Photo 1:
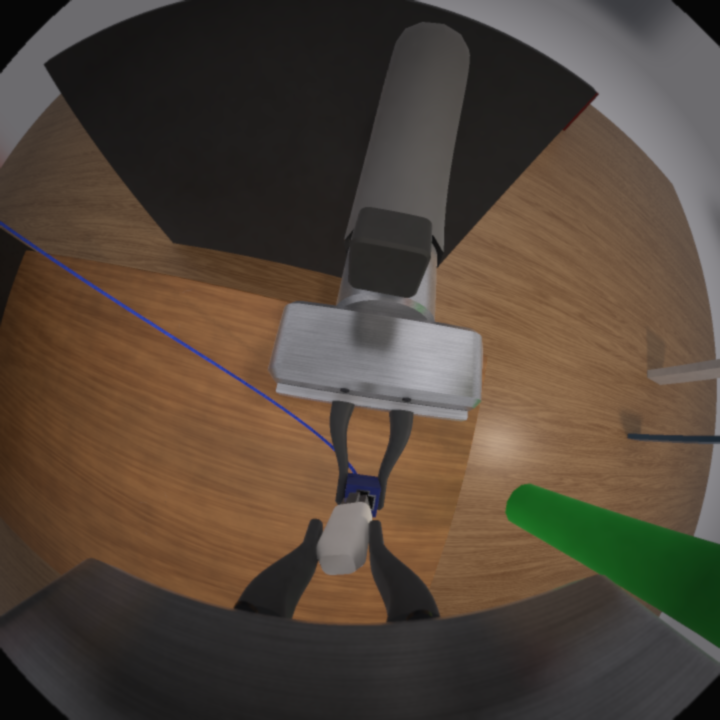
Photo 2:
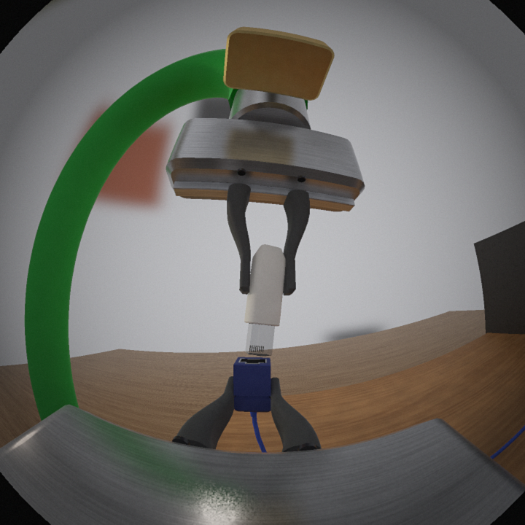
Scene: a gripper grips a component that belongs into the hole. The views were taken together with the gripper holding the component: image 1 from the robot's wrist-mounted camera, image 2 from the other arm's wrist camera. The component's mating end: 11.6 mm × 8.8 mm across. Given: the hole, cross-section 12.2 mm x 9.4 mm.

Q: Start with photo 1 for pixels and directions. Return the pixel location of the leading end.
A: [356, 502]
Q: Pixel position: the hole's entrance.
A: [361, 501]
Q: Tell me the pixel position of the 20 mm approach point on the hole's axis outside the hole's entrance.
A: [362, 516]
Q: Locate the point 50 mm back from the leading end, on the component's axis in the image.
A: [340, 556]
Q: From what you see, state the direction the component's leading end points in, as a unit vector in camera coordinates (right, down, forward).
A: [0.07, 0.08, 0.99]
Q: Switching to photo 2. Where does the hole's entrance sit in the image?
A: [253, 360]
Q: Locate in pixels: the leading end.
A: [258, 354]
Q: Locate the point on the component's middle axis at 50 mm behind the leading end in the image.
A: [269, 257]
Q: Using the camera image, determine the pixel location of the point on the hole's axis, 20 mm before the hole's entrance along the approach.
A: [253, 321]
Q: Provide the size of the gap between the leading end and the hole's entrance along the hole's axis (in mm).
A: 3.5 mm
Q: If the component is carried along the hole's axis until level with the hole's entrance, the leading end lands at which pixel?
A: [258, 361]
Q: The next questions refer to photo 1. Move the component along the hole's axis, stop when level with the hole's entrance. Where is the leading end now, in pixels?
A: [356, 499]
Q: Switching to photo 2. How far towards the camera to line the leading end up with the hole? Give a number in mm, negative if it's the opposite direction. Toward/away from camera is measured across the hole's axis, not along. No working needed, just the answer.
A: -0.7
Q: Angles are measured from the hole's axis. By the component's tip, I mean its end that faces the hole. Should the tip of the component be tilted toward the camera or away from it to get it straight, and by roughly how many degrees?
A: Away from the camera, 4.1°
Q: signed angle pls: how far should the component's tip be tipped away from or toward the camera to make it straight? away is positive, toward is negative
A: +4.1°
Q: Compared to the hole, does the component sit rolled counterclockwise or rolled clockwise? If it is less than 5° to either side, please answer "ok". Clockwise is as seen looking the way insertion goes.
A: counterclockwise
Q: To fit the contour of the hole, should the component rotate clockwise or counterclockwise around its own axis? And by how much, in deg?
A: clockwise, 20.2°
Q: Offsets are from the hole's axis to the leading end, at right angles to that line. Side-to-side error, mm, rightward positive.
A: 2.6 mm
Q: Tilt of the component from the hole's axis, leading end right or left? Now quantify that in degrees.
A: left, 6.2°
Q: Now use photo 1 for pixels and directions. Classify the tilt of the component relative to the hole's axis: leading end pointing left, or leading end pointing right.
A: right
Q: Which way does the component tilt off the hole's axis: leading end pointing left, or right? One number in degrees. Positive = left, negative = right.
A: -6.7
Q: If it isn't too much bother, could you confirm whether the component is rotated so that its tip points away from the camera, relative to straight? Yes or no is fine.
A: No
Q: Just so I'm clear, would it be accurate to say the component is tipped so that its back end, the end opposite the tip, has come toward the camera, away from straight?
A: No
